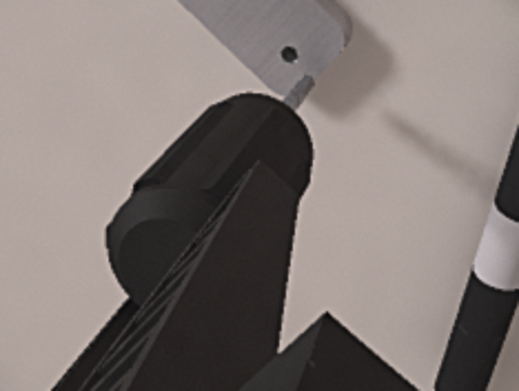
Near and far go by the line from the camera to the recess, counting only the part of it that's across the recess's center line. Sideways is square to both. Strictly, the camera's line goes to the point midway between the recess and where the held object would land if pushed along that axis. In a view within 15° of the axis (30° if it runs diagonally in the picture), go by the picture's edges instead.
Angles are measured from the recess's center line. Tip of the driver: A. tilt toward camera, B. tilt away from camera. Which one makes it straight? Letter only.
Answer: A
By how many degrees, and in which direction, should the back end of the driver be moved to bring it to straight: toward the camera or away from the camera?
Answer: 10°, away from the camera
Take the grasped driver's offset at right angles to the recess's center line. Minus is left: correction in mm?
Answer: -6.7 mm
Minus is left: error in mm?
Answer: 6.7 mm
